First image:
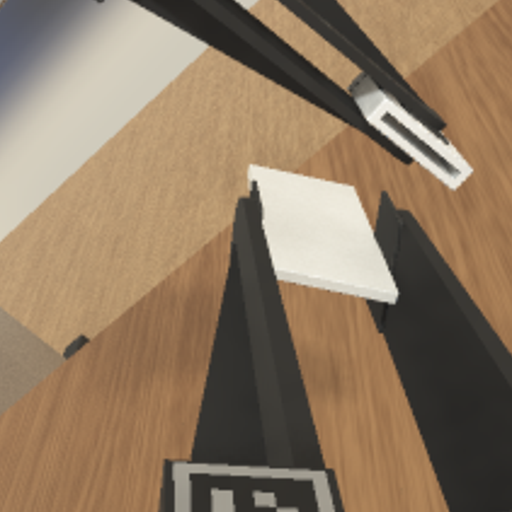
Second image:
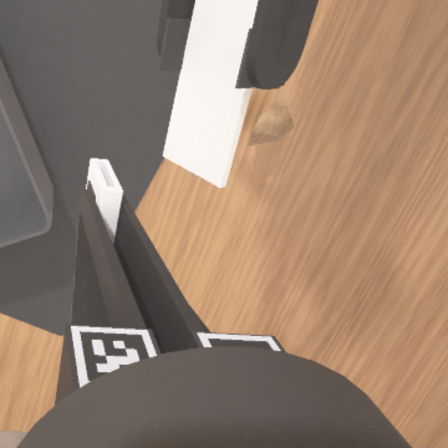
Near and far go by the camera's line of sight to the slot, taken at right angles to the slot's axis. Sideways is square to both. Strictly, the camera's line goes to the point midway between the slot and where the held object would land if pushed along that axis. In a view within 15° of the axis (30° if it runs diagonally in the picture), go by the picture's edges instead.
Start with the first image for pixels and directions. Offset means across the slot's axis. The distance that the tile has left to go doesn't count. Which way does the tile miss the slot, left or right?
left
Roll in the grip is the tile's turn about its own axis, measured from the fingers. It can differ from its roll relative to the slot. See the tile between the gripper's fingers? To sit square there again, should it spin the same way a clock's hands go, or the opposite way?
It should spin the opposite way to a clock's hands, by 6.9°.
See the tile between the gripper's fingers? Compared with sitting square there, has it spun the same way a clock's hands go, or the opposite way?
It has spun the same way as a clock's hands, by 6.9°.
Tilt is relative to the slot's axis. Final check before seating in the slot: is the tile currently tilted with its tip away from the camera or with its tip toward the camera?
It is tilted with its tip 2.4° away from the camera.
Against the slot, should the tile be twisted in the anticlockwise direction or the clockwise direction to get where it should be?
clockwise
